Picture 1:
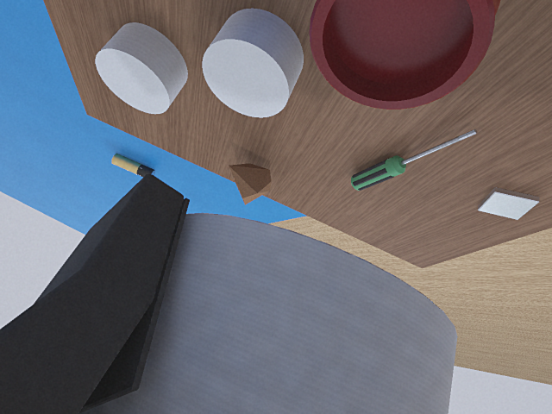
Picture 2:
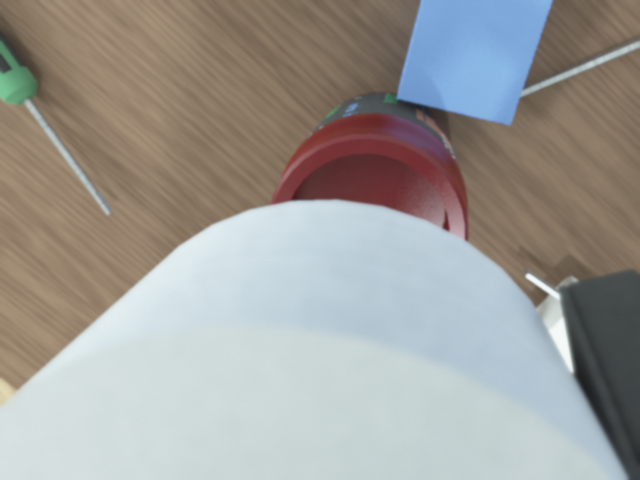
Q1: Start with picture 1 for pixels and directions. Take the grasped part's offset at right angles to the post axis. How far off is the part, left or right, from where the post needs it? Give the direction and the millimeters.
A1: 5 mm left
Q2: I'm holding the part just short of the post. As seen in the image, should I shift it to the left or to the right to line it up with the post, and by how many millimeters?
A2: To the right, 5 mm
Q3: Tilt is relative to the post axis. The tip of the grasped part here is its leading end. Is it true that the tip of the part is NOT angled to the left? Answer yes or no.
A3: yes
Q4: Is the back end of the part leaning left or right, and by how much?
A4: Left, 2°
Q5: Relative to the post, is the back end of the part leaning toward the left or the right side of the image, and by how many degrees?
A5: Toward the left side, 2 degrees
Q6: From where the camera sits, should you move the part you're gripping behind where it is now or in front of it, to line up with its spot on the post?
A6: In front
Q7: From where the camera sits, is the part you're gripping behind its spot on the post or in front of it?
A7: Behind
